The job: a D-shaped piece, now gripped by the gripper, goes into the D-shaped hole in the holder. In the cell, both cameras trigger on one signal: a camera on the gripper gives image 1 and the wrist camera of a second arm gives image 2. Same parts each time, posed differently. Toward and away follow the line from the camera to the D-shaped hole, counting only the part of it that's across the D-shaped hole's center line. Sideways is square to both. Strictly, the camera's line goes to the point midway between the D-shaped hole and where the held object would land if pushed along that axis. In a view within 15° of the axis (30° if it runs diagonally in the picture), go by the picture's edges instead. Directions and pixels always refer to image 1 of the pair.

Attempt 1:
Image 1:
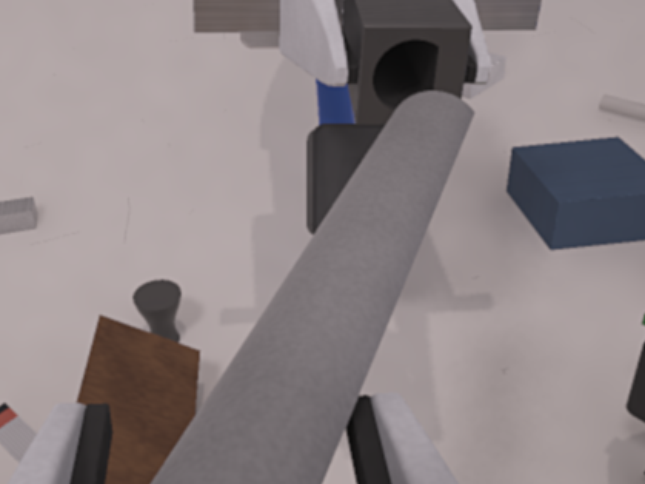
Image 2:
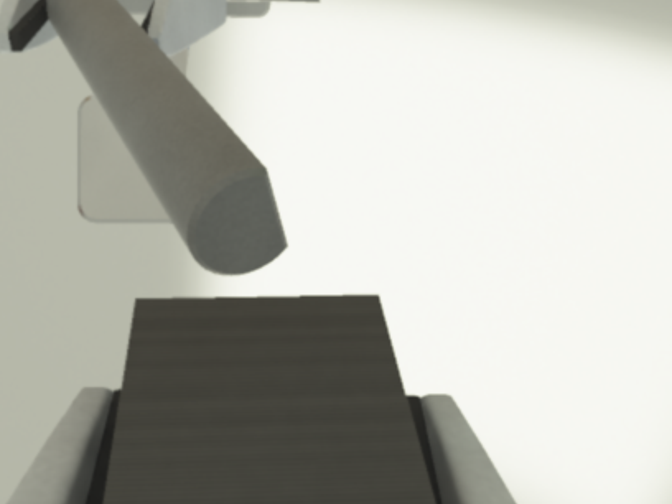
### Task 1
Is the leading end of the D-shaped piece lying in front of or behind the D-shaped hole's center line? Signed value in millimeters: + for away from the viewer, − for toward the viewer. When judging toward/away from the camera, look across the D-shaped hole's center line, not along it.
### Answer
0.0
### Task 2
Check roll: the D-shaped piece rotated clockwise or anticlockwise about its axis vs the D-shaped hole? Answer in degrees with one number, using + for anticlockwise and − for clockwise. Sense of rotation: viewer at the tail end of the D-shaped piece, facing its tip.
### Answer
-15
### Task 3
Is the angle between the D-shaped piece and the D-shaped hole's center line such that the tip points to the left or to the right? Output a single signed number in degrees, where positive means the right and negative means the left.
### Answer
19
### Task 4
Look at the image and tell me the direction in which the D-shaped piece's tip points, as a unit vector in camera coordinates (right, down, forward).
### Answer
[0.40, -0.44, 0.80]

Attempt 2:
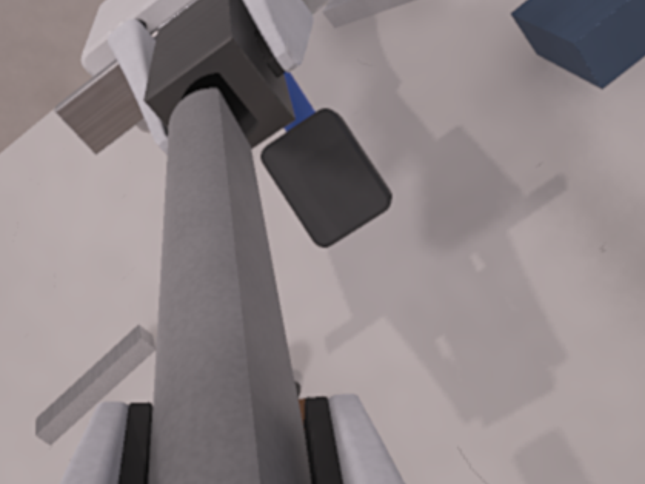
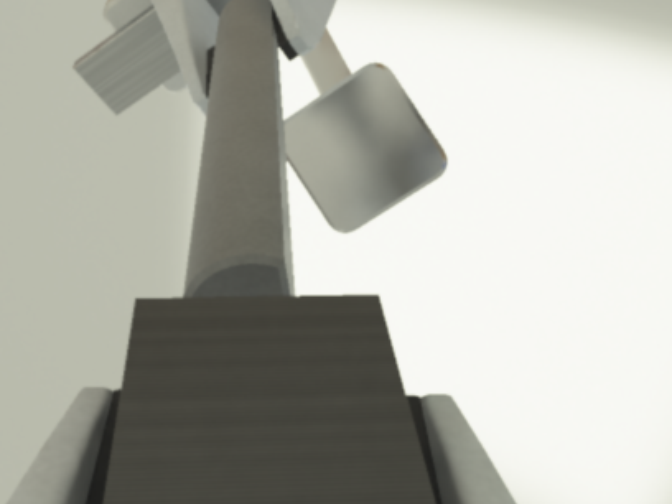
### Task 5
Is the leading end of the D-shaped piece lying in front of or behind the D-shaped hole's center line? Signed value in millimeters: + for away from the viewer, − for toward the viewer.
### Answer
-2.2
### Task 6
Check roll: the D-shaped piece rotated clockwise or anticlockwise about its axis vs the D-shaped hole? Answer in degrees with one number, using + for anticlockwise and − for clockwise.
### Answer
-9
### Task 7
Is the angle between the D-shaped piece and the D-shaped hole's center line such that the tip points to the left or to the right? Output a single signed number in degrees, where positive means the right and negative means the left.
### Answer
-2
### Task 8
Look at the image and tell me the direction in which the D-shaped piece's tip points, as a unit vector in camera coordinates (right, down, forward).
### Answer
[-0.08, -0.46, 0.88]

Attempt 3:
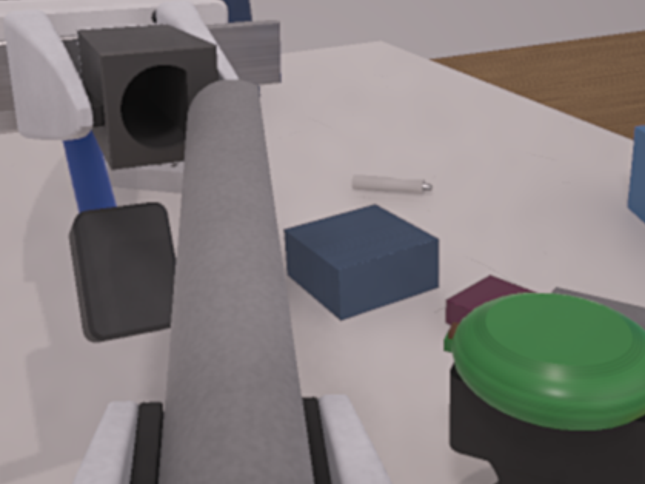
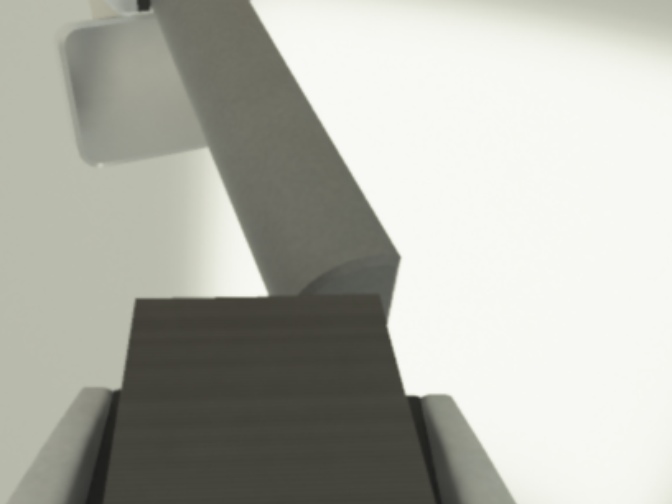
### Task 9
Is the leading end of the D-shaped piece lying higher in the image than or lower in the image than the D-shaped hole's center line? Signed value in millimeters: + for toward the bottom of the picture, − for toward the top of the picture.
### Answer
1.2
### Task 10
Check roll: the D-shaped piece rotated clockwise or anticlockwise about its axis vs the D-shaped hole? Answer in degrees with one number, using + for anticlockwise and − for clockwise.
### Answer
-2
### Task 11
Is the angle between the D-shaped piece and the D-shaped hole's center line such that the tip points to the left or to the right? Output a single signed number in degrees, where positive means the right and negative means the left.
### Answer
15
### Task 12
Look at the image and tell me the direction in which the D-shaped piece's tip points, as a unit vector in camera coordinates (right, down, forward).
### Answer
[-0.04, -0.49, 0.87]

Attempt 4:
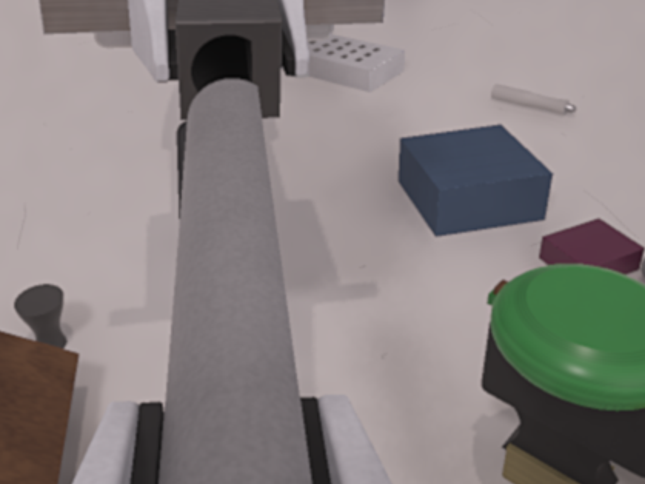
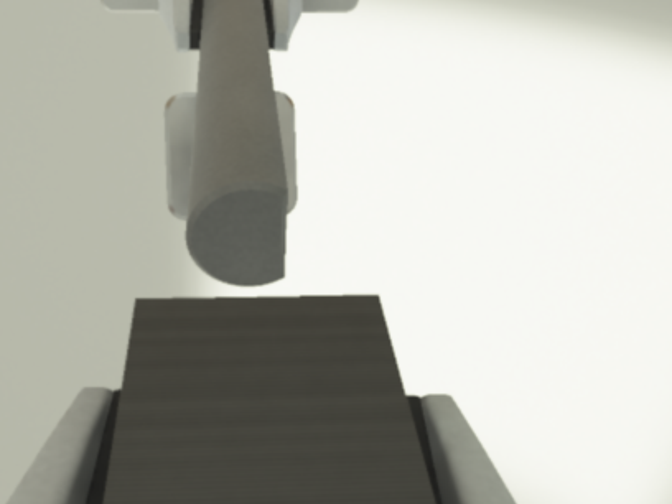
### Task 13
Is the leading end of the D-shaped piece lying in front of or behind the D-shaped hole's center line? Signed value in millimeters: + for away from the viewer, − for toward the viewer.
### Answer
0.0
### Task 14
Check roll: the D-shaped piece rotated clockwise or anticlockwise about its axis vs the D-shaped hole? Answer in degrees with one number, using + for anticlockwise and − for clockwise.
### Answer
0
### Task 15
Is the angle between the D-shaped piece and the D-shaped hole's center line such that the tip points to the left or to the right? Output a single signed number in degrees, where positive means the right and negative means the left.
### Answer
0
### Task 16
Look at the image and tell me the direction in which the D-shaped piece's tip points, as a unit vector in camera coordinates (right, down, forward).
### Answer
[-0.04, -0.49, 0.87]
